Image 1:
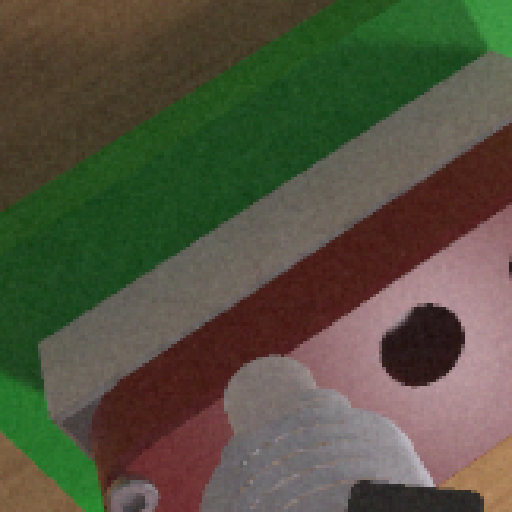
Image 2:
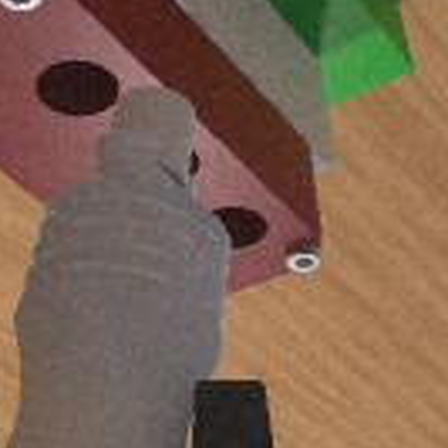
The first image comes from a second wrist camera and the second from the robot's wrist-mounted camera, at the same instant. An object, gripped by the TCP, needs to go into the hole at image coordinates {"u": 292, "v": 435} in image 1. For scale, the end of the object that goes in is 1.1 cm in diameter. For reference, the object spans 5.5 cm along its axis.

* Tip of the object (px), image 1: (268, 392)
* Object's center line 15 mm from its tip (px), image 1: (302, 469)
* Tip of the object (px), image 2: (156, 111)
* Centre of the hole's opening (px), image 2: (77, 89)
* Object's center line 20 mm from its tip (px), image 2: (134, 239)
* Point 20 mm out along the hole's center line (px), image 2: (69, 206)
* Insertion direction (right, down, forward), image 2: [0.02, -0.68, 0.73]
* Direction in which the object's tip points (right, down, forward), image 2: [0.15, -0.68, 0.72]
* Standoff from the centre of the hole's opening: 8.7 mm
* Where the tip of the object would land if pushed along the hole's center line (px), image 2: (156, 63)
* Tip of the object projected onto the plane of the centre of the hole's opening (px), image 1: (252, 361)
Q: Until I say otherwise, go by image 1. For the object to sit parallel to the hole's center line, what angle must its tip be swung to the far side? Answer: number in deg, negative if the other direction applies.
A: 7.3
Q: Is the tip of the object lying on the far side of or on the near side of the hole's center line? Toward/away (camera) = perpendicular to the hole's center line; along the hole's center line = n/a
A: Near side
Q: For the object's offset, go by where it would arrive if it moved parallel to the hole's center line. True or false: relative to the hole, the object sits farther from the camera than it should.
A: False
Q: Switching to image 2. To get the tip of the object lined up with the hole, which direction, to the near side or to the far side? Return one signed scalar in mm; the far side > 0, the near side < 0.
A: 6.2
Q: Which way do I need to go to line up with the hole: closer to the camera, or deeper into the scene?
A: Deeper into the scene.
